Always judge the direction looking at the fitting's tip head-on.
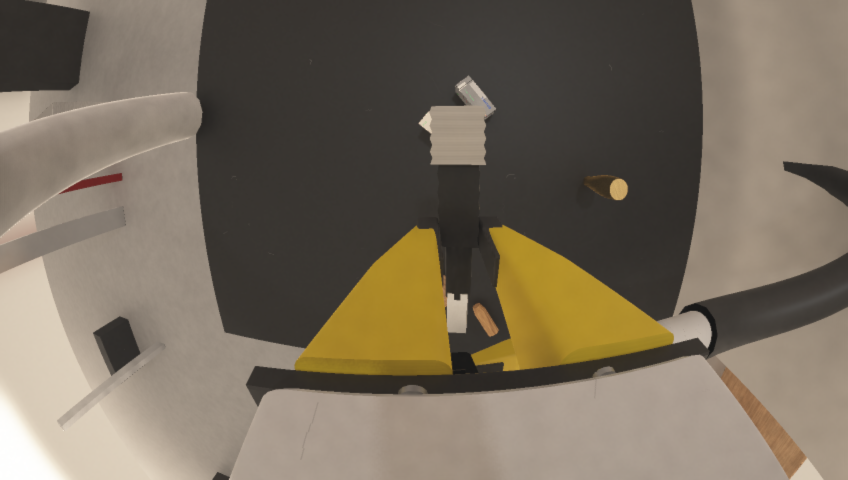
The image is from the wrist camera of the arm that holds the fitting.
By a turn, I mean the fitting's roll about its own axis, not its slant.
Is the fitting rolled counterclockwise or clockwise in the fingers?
Counterclockwise
